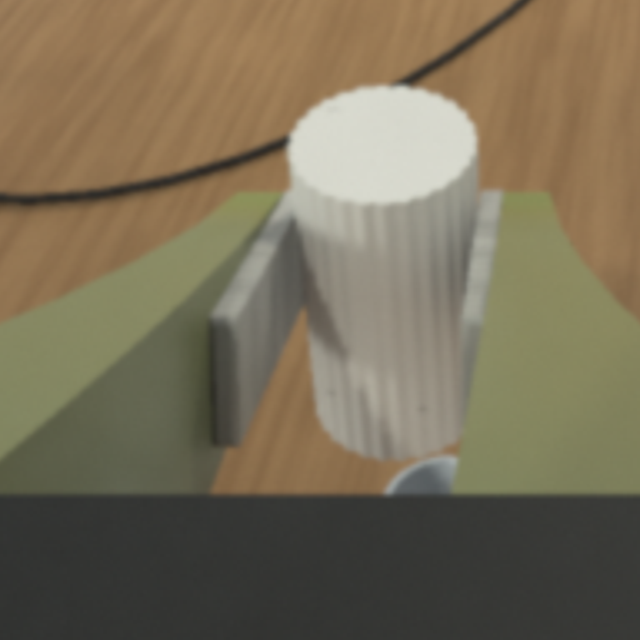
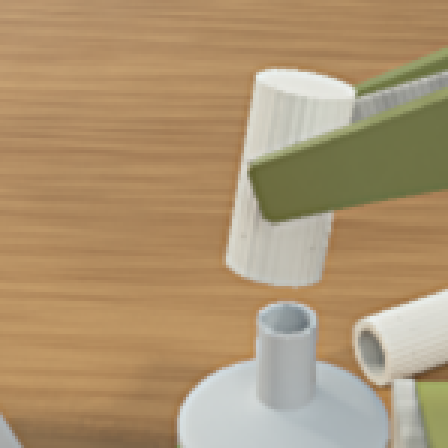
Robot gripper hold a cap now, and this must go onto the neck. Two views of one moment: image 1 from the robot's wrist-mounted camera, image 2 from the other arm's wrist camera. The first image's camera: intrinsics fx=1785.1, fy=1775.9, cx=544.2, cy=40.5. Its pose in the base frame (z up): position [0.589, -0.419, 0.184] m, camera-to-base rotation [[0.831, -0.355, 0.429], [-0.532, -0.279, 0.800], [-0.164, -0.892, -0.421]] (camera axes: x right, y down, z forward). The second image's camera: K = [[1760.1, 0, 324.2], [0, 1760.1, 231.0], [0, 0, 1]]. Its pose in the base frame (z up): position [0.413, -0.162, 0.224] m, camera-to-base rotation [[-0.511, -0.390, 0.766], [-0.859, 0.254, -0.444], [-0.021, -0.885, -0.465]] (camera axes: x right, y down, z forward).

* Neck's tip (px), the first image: x=431, y=491
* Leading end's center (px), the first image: x=400, y=395
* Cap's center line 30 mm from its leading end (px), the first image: x=383, y=158
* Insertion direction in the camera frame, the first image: [0.25, 0.85, 0.46]
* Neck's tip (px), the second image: x=286, y=318
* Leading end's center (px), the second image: x=273, y=267
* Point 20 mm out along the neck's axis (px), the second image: x=289, y=218
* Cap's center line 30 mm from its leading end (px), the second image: x=304, y=94
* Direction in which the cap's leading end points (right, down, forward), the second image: [-0.17, 0.93, 0.32]
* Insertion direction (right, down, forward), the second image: [-0.03, 0.84, 0.54]
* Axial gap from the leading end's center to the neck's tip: 10 mm
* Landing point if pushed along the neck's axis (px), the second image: x=272, y=318
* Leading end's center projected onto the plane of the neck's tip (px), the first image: x=430, y=475

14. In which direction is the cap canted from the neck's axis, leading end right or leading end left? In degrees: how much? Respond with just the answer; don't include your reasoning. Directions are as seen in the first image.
Left, 11°

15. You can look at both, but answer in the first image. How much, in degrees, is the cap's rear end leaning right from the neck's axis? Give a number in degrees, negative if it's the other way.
11

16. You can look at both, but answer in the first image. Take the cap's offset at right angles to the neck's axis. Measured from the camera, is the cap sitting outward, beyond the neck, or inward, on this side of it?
Outward

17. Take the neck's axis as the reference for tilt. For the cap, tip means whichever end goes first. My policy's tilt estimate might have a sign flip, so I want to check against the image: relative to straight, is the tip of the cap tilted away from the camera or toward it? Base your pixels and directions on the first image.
The tip is tilted away from the camera.

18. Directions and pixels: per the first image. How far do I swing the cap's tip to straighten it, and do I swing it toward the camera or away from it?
12°, toward the camera

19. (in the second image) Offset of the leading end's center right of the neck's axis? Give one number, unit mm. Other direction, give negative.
-2

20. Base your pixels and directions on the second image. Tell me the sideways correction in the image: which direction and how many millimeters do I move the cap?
Right, 2 mm
